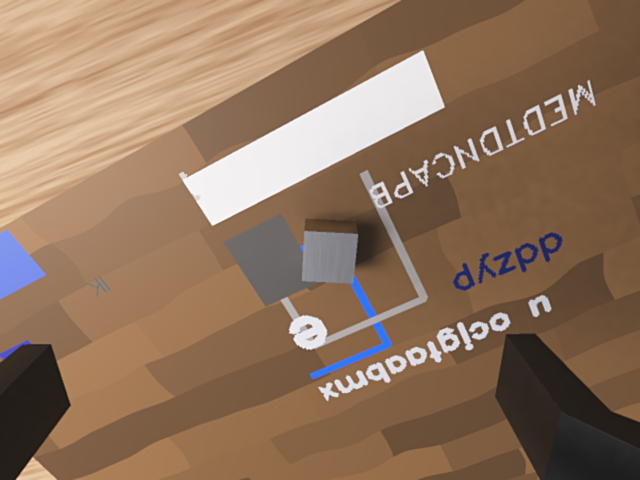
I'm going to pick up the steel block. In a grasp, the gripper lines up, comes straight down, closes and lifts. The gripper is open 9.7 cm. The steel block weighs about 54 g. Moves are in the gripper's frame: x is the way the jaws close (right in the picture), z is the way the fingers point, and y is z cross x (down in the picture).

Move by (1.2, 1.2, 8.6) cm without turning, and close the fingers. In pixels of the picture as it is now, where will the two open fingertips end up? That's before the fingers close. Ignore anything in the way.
(213, 261) and (442, 255)

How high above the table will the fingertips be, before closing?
0.7 cm

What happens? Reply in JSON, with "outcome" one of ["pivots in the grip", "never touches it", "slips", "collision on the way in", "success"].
{"outcome": "success"}

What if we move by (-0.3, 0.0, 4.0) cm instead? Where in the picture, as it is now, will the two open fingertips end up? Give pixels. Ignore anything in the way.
(127, 288) and (439, 281)

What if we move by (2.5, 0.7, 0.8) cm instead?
(190, 373) and (586, 365)

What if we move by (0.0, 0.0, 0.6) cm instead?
(76, 357) and (489, 349)
